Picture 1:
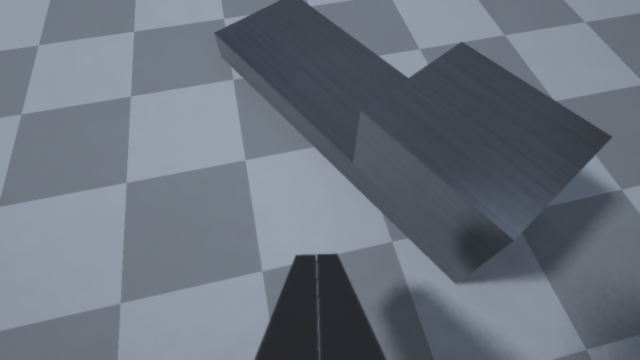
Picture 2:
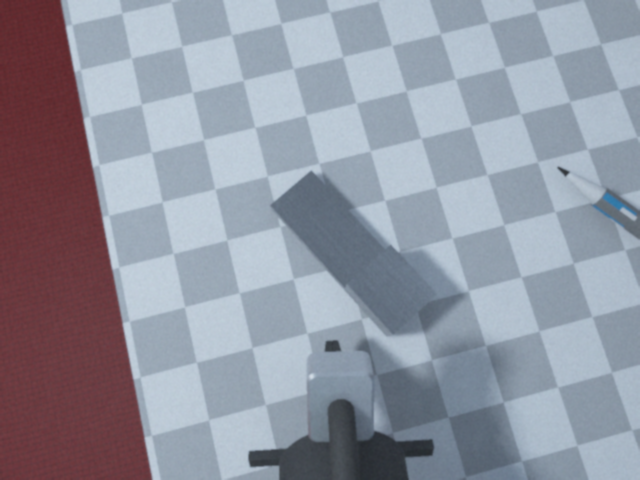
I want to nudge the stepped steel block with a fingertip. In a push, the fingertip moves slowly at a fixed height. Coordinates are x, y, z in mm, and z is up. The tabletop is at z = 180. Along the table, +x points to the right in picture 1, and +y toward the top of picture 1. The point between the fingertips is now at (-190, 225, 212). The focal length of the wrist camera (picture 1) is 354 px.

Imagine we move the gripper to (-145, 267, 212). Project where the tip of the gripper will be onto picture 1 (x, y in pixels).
(482, 118)

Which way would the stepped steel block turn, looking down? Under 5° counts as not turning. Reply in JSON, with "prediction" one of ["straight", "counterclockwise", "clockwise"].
{"prediction": "counterclockwise"}

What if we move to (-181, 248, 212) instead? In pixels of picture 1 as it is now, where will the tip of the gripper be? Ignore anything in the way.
(354, 179)
